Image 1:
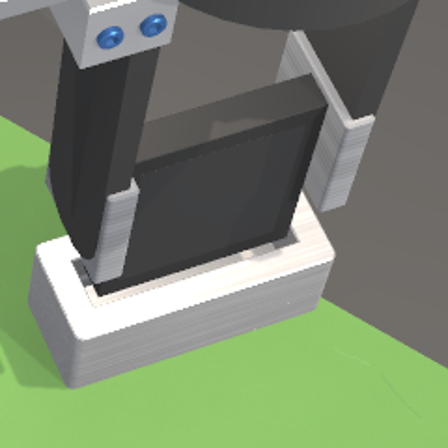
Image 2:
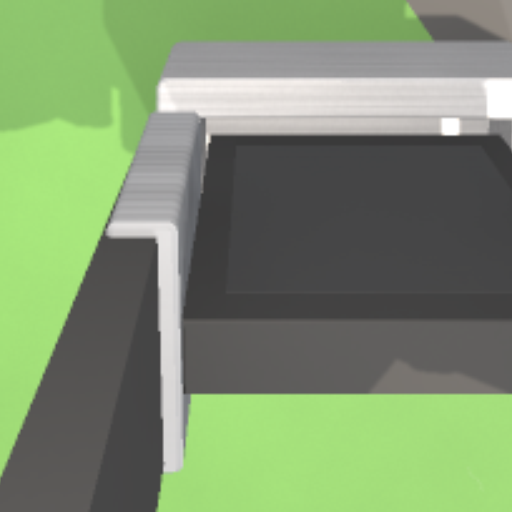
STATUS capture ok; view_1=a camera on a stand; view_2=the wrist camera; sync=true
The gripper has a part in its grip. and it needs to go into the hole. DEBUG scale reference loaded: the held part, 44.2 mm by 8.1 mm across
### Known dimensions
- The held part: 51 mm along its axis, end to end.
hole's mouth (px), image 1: [186, 250]
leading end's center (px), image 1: [185, 252]
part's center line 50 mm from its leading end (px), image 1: [218, 121]
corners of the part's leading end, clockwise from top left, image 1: [83, 266], [270, 207], [286, 238], [98, 298]
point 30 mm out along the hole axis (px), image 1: [205, 175]
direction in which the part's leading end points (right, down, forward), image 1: [-0.08, 0.52, 0.85]
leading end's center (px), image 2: [354, 158]
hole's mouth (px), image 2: [356, 156]
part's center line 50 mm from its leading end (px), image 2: [409, 352]
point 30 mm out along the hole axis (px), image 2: [383, 249]
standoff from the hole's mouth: 0.2 mm
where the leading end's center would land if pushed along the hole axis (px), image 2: [354, 158]
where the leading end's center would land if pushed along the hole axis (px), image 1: [185, 252]

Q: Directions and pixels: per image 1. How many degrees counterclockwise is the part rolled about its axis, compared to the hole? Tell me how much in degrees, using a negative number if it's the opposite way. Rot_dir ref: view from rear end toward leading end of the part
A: 0

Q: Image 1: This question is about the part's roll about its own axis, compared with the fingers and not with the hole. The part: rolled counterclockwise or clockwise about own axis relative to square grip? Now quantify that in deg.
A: 0°

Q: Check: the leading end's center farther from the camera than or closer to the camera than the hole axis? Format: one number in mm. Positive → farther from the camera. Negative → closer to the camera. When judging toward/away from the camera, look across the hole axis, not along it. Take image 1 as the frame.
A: -0.5

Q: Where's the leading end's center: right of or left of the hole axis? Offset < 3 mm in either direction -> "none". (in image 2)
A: none
